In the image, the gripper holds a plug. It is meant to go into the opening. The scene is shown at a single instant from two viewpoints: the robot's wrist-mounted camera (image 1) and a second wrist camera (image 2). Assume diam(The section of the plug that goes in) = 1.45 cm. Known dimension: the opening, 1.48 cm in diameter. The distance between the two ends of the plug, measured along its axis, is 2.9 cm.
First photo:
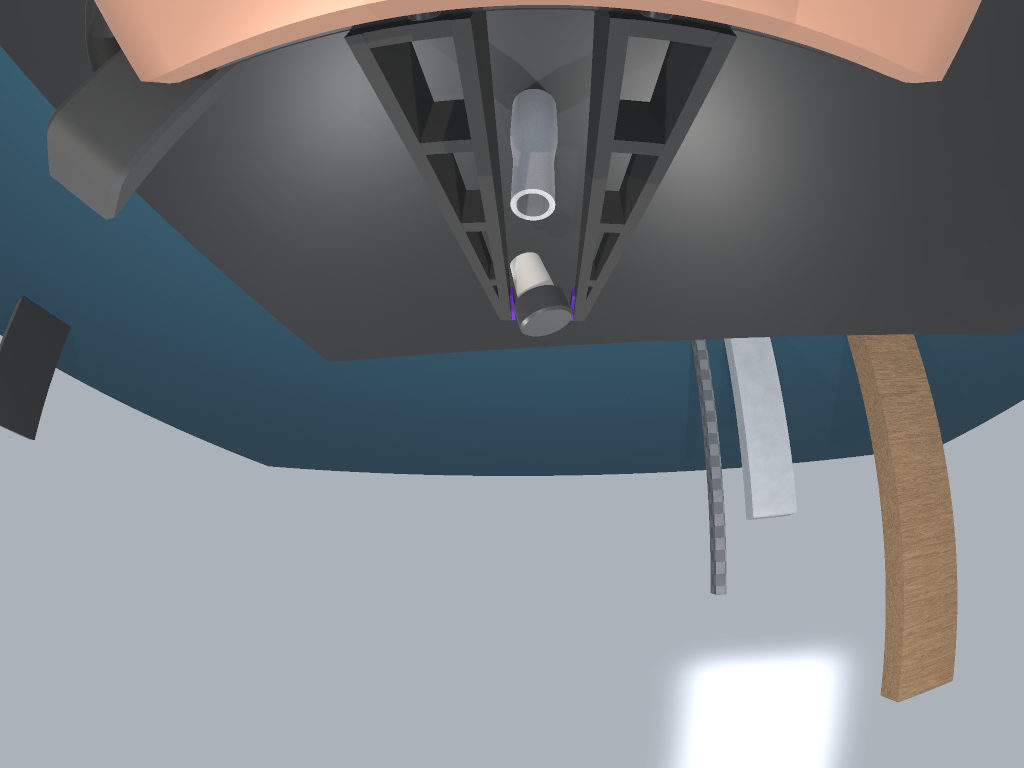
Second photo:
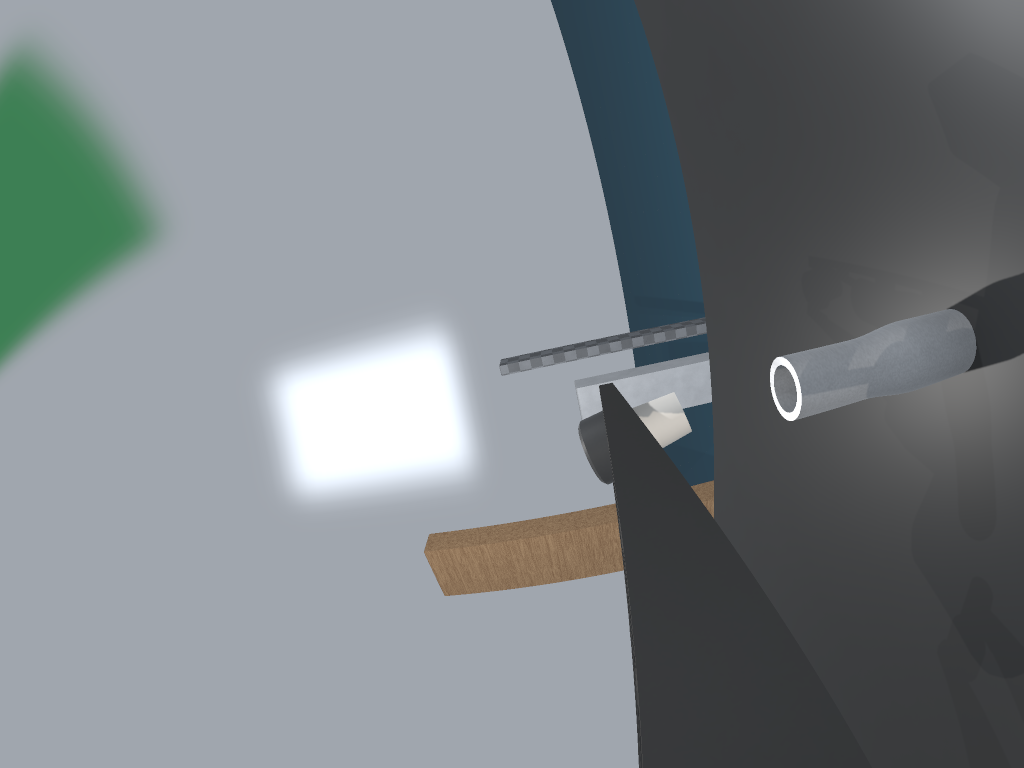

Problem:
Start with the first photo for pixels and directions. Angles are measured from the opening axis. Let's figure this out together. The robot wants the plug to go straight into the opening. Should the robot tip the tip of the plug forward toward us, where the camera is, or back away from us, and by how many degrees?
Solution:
Back away from us, 2 degrees.
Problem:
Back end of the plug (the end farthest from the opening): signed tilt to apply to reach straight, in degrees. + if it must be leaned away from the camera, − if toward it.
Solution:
-2°
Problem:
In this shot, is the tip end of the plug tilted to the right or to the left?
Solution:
It's tilted to the left.
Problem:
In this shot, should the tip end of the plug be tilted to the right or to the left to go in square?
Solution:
It should be tilted to the right.
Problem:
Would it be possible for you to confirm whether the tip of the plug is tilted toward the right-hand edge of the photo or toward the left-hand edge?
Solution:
It is tilted toward the left-hand edge.
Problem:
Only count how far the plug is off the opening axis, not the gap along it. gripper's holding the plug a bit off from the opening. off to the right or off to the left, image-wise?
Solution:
to the left
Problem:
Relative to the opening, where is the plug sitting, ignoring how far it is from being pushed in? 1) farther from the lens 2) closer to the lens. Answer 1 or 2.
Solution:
2
